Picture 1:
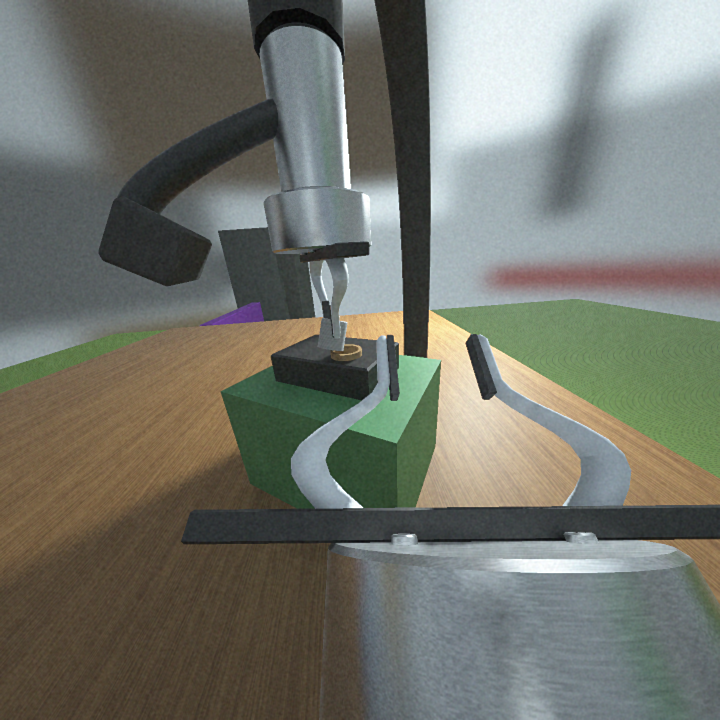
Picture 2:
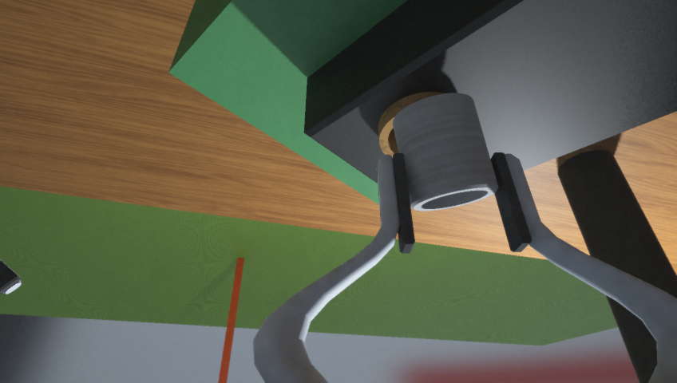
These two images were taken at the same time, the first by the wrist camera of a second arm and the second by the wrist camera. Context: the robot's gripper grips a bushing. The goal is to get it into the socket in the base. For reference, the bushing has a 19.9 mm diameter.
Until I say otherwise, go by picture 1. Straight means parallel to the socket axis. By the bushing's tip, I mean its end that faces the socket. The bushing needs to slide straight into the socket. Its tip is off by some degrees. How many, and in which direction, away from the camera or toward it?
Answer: 13 degrees, toward the camera.
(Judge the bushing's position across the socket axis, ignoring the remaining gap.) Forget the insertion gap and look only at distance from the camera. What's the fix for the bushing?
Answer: Move it away from the camera.
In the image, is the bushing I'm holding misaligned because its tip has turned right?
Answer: No
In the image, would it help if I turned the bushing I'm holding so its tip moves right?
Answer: Yes
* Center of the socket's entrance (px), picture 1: (346, 349)
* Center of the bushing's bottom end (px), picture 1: (330, 348)
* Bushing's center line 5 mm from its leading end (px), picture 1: (331, 342)
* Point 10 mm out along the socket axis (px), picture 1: (344, 337)
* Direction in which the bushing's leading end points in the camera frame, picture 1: [-0.16, 0.98, 0.14]
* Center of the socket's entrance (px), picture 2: (423, 138)
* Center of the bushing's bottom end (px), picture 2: (432, 114)
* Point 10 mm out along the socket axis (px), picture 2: (428, 166)
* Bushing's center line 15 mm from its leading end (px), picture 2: (446, 171)
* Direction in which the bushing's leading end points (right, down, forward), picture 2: [-0.16, -0.95, 0.26]
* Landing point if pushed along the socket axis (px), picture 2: (430, 104)
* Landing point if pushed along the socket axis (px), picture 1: (331, 352)
